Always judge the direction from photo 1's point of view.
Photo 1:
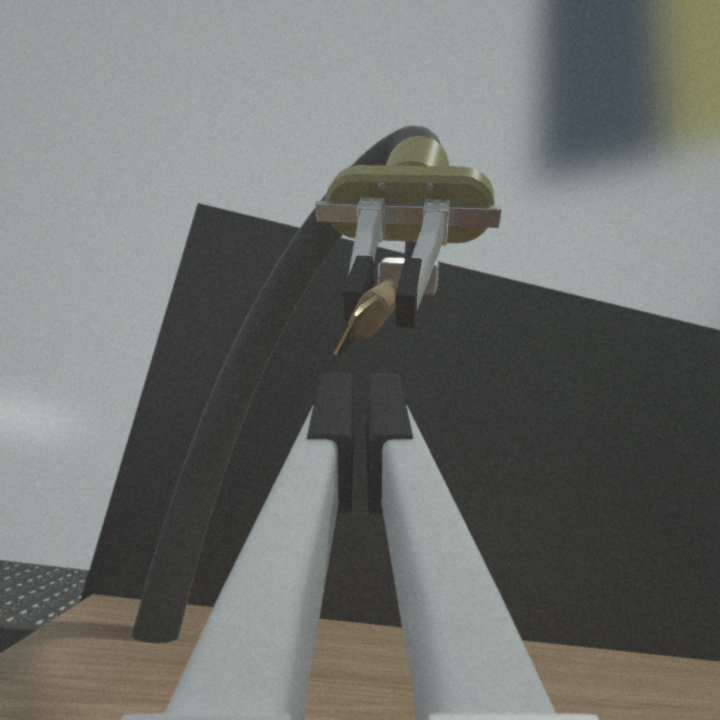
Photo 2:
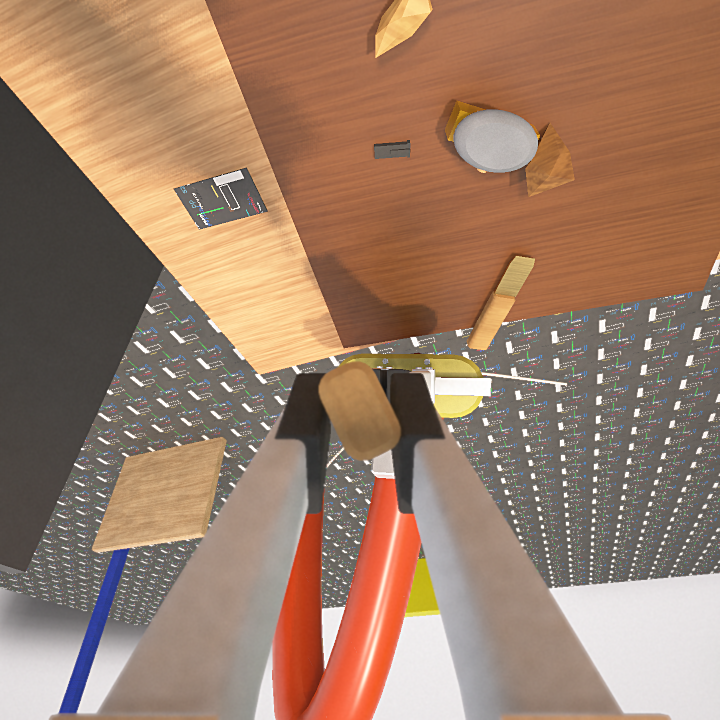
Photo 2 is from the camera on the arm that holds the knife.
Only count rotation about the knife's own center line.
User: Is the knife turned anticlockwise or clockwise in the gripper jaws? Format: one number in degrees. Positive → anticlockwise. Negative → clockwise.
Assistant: -26
